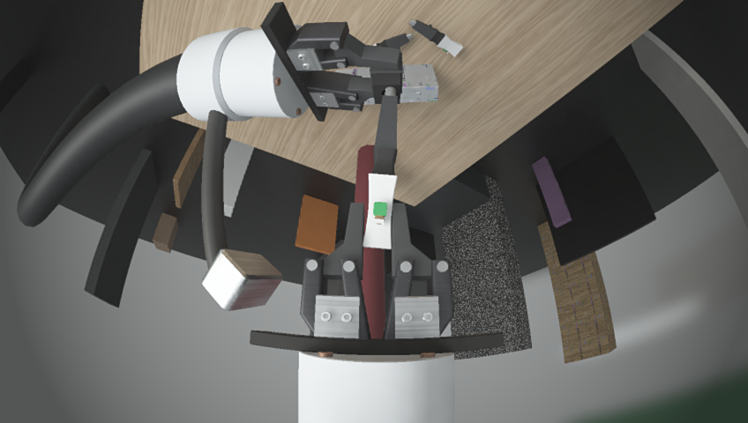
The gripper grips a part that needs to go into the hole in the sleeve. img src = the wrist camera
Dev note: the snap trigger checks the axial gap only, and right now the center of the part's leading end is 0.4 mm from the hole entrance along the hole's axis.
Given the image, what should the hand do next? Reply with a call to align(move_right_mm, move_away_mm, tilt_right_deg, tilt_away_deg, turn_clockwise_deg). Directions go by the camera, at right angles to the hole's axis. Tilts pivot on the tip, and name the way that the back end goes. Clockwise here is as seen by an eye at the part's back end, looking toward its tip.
align(-2.0, 4.0, 4, -2, -3)
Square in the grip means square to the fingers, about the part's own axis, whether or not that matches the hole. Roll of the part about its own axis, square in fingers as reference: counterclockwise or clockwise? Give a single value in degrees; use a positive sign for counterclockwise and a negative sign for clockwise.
0
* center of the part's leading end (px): [390, 91]
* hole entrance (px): [386, 94]
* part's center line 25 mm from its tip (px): [387, 131]
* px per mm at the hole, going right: 1.8
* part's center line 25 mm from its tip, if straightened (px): [390, 131]
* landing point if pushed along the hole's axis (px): [390, 90]
